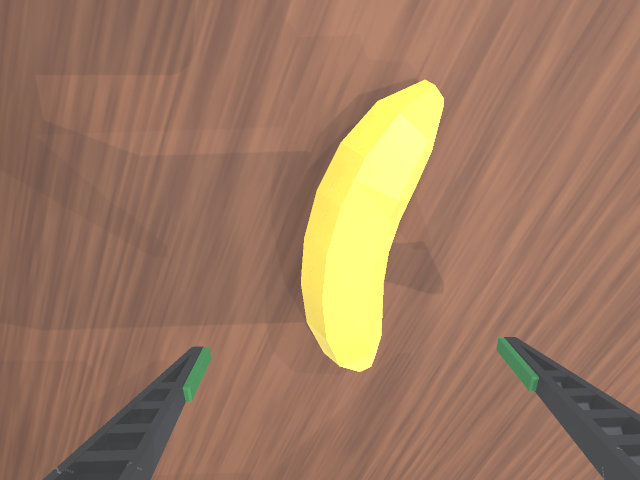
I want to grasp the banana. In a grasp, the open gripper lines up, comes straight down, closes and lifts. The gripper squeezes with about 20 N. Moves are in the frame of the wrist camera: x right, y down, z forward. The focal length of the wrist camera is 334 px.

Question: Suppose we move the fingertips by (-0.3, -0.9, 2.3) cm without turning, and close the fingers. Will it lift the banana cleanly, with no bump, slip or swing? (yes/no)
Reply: yes

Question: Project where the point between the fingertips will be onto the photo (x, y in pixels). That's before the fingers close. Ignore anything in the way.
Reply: (340, 307)

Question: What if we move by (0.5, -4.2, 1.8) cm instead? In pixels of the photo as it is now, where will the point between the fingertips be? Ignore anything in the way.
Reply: (362, 224)

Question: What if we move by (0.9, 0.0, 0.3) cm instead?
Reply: (378, 344)
